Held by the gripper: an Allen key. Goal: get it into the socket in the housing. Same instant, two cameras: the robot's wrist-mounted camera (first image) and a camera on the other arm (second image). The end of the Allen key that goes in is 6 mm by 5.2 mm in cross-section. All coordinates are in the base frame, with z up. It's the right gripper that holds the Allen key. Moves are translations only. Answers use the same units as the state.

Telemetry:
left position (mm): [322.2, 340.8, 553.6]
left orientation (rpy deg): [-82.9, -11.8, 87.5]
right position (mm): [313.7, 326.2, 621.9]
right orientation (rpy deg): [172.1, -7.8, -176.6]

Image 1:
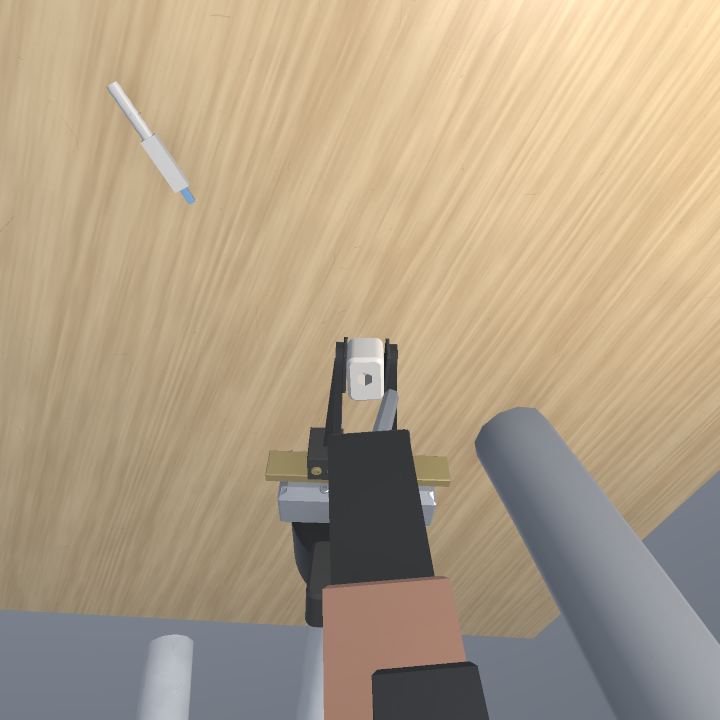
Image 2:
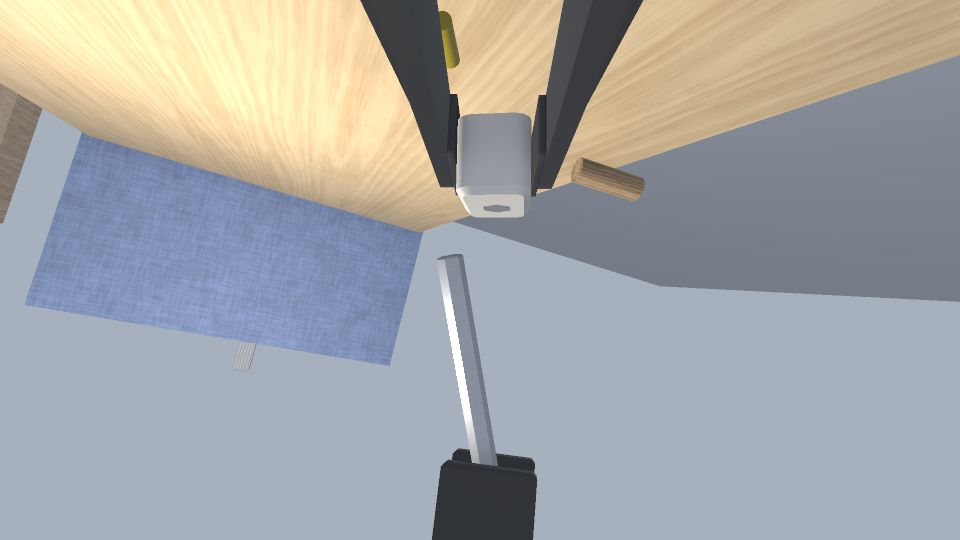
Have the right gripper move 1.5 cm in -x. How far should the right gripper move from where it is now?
[-15.0, 0.0, 0.0]
